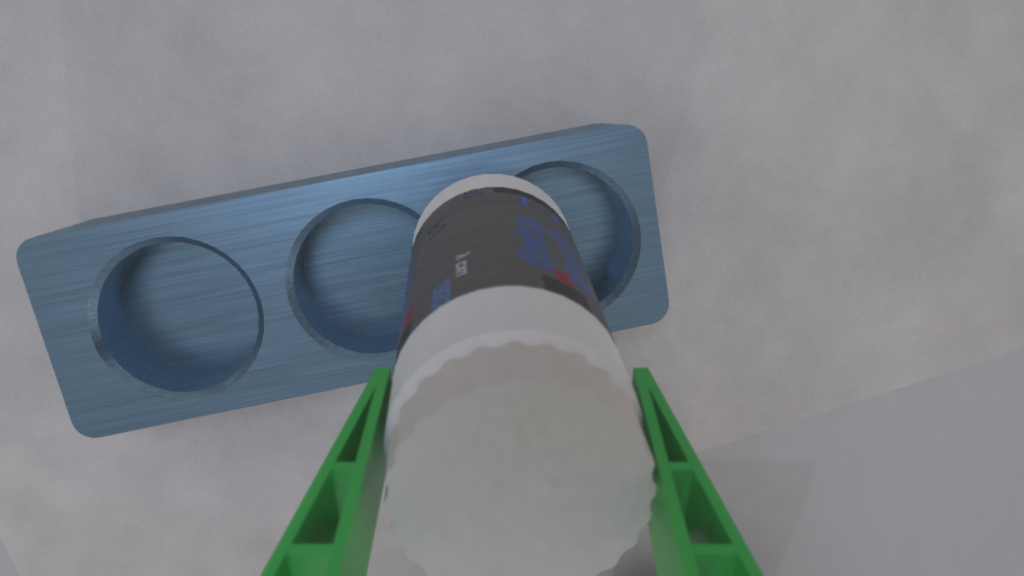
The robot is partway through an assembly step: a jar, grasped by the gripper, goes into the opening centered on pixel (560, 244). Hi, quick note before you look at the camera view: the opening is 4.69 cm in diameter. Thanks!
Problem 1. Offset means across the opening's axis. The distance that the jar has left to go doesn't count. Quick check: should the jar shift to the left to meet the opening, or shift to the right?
It should shift to the right.
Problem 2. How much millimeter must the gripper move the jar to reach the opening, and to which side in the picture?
21.9 mm to the right
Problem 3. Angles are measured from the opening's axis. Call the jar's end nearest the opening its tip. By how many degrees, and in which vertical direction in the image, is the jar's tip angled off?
11.1° up
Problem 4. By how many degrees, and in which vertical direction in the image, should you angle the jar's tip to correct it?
11.1° down
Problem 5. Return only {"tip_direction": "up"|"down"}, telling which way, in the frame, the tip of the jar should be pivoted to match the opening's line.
{"tip_direction": "down"}
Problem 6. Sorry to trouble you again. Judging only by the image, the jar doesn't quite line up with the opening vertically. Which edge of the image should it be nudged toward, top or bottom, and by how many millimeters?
Bottom, 1.2 mm
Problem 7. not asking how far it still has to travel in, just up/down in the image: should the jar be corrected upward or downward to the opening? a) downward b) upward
a
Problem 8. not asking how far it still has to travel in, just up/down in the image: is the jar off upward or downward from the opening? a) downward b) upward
b
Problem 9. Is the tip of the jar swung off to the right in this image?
Yes.
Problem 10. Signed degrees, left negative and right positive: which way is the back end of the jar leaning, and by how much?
-1.7°
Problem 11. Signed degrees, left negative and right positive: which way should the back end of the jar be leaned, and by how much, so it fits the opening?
+1.7°
